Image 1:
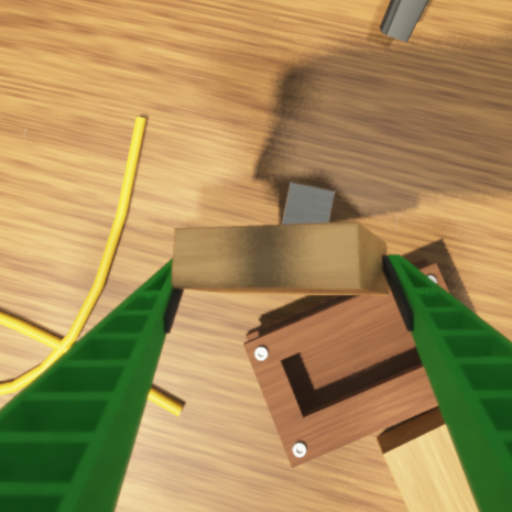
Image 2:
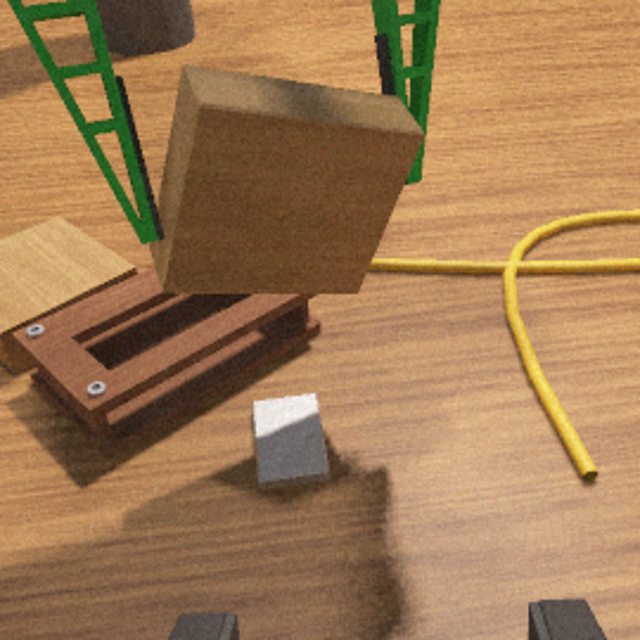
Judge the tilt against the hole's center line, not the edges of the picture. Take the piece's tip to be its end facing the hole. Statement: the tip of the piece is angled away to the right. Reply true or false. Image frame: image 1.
true
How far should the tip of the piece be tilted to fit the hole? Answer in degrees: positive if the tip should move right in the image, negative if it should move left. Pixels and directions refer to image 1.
-18°
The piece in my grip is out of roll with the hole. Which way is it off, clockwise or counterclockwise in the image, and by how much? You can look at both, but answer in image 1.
Clockwise, by 22°.
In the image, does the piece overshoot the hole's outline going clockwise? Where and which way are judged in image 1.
Yes.
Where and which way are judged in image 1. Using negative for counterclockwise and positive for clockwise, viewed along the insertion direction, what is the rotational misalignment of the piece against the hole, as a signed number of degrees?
+22°
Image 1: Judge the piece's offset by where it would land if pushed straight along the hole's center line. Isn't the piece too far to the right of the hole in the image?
No
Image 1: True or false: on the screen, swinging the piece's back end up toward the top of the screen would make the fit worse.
True
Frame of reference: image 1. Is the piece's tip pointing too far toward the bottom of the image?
Yes
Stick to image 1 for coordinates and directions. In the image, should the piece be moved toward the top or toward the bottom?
Bottom
